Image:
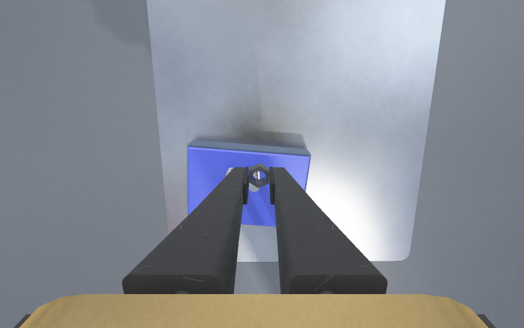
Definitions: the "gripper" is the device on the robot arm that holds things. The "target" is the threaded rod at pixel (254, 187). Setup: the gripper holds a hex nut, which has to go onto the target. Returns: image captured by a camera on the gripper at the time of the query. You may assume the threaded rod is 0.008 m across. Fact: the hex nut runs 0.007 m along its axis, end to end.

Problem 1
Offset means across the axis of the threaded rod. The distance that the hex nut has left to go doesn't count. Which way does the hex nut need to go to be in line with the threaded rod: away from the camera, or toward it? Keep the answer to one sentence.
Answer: It needs to go away from the camera.
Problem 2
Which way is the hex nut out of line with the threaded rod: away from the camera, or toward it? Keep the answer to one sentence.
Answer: It is out of line toward the camera.
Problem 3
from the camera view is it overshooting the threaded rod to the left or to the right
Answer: to the right
